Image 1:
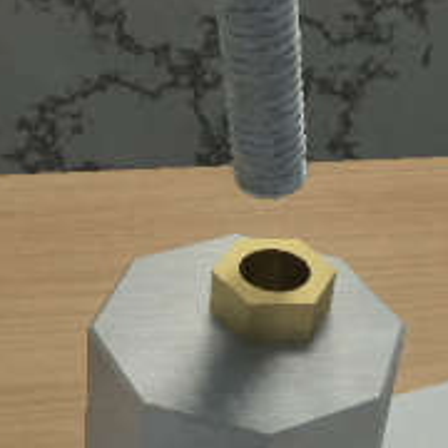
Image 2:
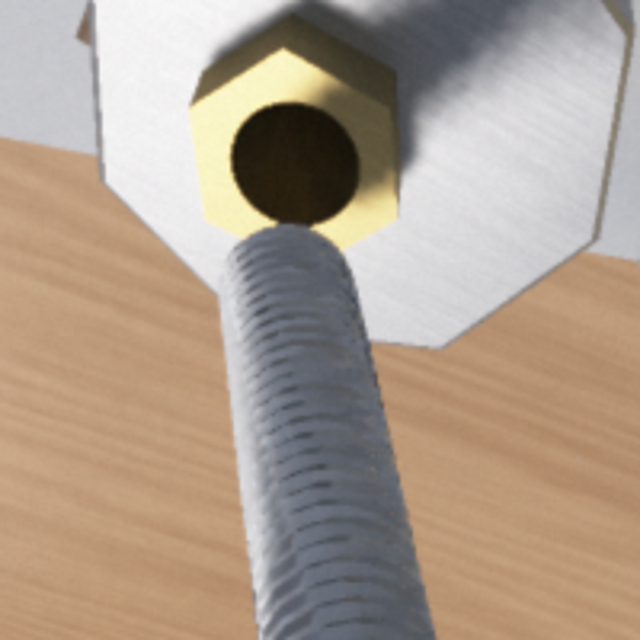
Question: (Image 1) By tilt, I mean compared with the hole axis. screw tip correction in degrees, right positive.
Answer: -8

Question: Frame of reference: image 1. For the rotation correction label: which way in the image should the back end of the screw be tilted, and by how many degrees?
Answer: Right, 8°

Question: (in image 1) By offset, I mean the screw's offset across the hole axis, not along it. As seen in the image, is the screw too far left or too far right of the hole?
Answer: Too far left

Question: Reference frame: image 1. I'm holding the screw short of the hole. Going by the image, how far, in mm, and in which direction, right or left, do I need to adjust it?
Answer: 3.1 mm, right

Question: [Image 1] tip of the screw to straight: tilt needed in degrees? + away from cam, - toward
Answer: -7°

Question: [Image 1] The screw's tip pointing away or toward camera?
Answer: away

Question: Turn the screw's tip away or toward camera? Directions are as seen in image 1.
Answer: toward

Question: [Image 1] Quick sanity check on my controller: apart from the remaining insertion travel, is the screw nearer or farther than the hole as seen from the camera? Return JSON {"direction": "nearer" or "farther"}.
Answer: {"direction": "farther"}

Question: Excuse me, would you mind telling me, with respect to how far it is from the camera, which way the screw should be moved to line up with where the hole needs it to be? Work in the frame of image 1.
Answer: Nearer the camera
